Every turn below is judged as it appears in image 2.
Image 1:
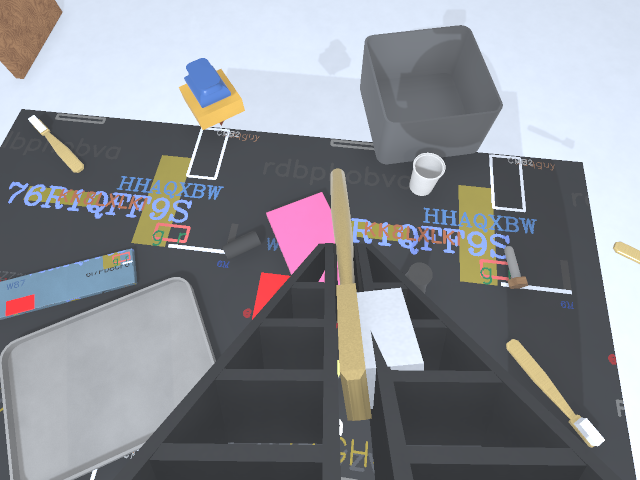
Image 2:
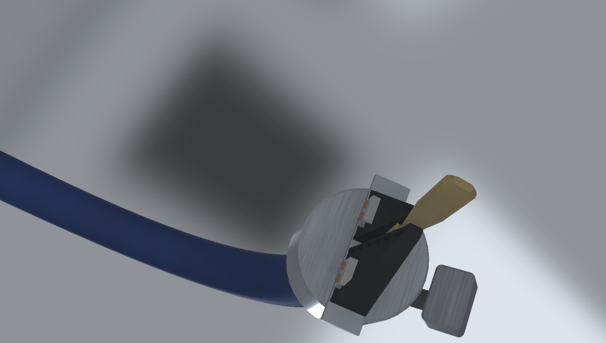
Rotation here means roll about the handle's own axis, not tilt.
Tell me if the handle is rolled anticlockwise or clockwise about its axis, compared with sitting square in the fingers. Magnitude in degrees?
8° clockwise

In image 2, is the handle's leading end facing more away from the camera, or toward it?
Toward

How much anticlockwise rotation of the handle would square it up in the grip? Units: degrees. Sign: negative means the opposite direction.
+8
